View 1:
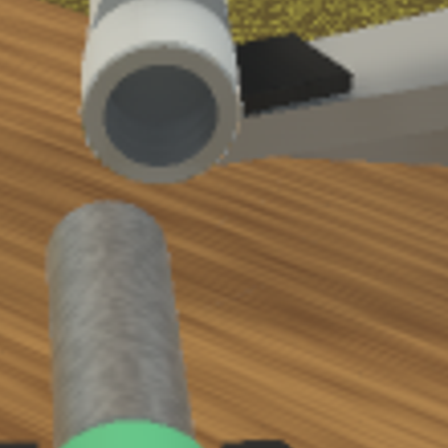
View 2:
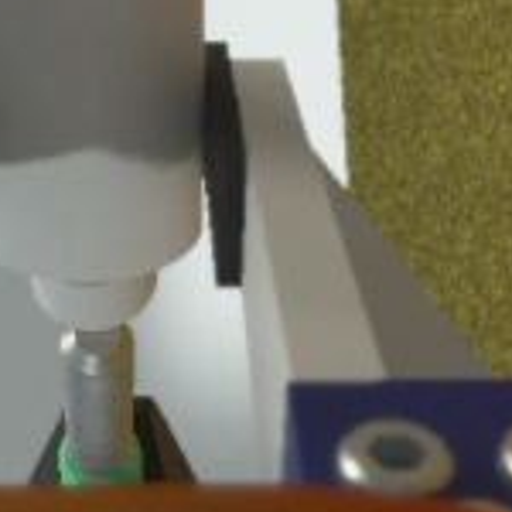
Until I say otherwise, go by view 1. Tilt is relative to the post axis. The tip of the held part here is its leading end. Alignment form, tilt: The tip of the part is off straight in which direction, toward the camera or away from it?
The tip is off straight by 2° away from the camera.

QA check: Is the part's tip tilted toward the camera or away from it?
The tip is tilted 2° away from the camera.

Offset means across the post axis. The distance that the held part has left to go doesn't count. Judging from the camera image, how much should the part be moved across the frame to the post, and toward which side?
5 mm toward the left

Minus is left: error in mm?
5 mm

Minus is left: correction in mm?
-5 mm

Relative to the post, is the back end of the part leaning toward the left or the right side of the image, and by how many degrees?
Toward the right side, 3 degrees

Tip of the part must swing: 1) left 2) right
2

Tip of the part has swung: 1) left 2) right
1
